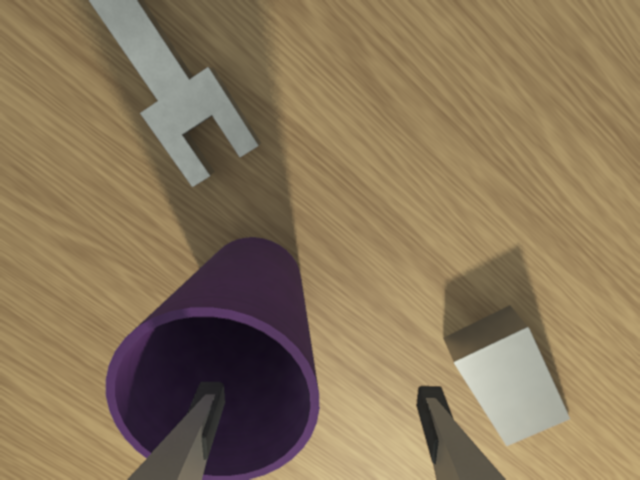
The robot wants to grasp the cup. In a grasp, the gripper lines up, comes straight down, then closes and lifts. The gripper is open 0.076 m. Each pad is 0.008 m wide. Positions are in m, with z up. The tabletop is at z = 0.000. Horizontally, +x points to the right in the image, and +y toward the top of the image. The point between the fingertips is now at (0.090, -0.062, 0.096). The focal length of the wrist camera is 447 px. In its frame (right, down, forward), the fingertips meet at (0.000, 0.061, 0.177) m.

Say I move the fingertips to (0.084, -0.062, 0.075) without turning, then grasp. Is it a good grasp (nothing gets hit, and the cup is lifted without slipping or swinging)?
Yes.

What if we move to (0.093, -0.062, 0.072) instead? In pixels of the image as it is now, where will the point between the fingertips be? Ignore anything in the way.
(327, 358)

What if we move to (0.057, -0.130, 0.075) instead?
(255, 479)

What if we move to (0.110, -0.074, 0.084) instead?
(368, 398)

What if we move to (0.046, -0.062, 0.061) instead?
(229, 344)

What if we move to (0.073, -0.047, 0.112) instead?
(271, 387)
